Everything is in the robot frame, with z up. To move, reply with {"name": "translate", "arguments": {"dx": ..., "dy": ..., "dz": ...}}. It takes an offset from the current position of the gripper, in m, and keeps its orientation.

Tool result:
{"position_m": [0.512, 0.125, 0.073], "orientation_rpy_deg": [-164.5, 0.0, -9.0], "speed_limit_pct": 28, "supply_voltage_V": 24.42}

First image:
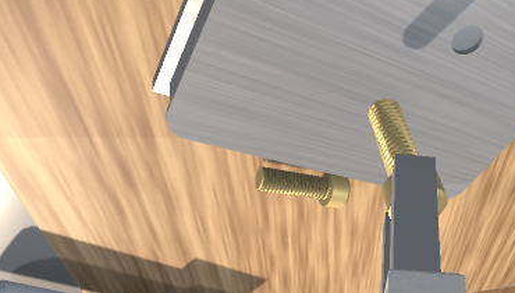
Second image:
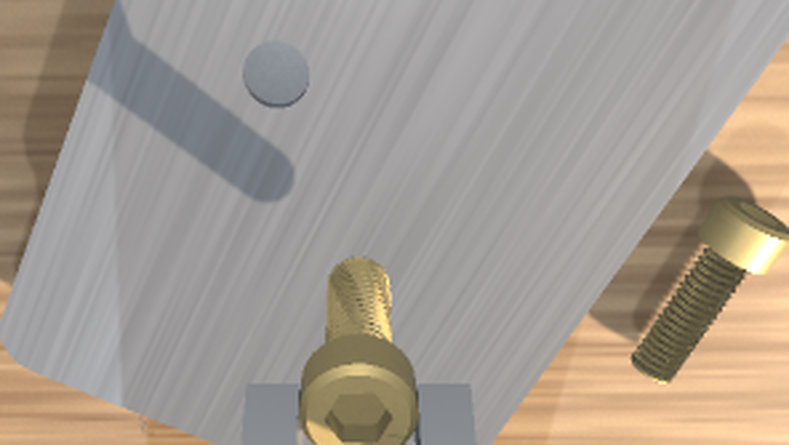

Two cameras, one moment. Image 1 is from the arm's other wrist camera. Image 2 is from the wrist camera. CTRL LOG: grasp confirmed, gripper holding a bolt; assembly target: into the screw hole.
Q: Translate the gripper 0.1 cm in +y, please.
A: {"name": "translate", "arguments": {"dx": 0.000, "dy": 0.001, "dz": 0.000}}

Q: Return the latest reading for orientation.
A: [-164.5, 0.0, -9.0]
